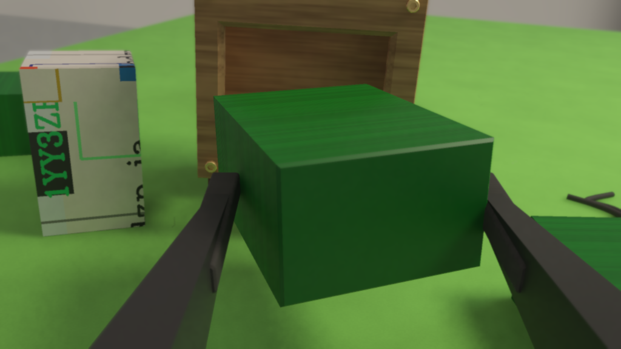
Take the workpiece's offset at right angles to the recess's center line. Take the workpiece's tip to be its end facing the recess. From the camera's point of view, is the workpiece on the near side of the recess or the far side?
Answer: The far side.
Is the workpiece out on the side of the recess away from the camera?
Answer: Yes
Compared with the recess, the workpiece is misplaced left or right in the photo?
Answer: Left
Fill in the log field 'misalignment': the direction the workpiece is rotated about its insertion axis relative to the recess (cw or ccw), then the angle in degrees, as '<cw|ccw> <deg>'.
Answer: ccw 3
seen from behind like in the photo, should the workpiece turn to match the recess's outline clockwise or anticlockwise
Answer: clockwise
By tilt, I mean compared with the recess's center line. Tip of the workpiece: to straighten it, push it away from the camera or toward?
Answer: Toward
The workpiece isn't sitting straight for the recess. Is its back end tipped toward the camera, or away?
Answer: Toward
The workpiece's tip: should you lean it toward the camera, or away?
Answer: toward
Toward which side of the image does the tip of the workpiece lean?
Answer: Left
